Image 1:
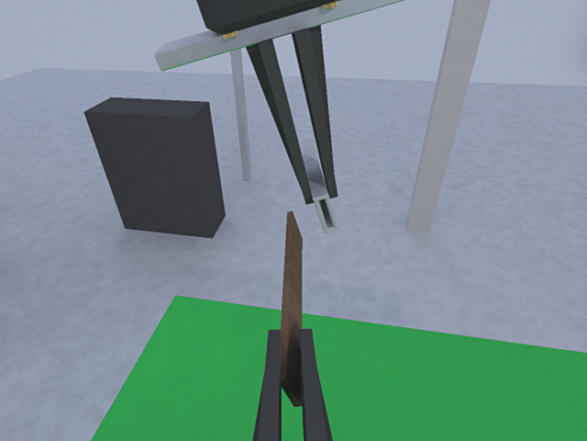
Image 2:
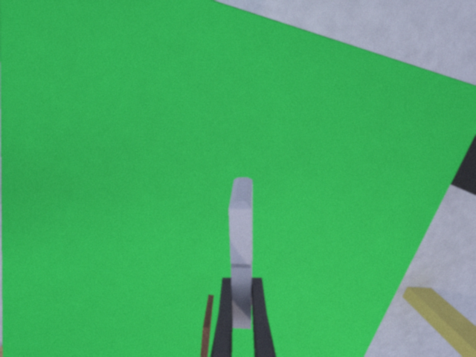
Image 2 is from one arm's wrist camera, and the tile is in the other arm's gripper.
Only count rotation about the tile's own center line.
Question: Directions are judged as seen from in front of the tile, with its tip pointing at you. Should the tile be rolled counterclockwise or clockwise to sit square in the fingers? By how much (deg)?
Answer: Counterclockwise, 15°
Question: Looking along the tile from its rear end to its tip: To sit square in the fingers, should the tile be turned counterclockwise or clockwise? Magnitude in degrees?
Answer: Clockwise, 15°
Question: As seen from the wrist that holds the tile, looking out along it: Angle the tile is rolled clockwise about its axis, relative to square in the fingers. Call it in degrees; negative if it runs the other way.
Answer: -15
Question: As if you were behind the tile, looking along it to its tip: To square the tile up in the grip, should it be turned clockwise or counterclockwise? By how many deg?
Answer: Clockwise, 15°
